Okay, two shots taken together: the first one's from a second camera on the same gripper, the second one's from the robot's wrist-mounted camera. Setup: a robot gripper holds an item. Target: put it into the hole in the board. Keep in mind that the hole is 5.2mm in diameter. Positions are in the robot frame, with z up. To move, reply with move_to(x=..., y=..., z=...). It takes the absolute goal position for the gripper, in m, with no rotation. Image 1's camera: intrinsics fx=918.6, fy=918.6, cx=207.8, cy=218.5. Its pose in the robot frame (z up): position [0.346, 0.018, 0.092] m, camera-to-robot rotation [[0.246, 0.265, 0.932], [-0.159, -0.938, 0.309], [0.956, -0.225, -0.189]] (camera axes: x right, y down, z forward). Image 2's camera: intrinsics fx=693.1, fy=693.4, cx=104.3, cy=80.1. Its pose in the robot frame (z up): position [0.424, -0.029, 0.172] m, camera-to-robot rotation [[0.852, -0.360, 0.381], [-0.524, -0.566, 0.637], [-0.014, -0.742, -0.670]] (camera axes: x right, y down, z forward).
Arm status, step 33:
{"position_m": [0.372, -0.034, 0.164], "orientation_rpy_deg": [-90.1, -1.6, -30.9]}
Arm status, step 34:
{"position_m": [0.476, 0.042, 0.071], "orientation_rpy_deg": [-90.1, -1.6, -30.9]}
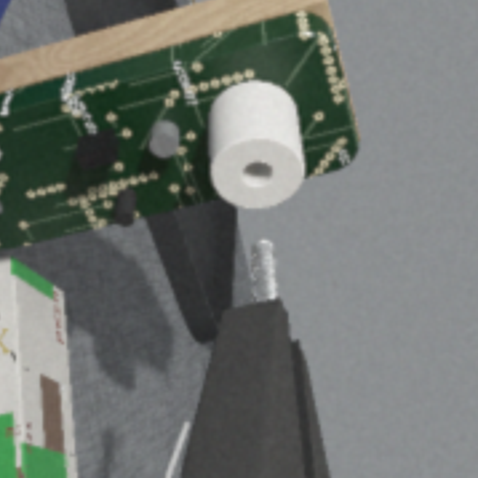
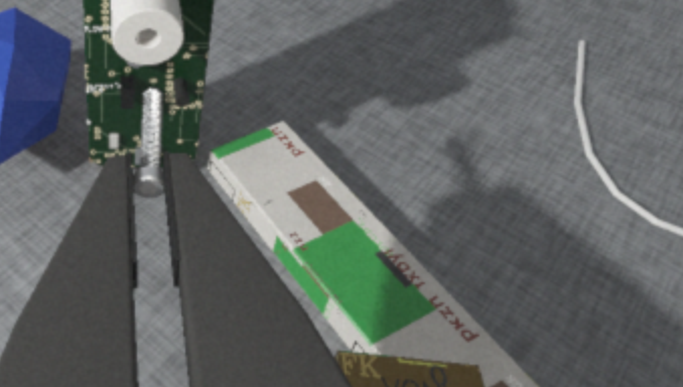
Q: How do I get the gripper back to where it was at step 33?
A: move_to(x=0.372, y=-0.034, z=0.164)
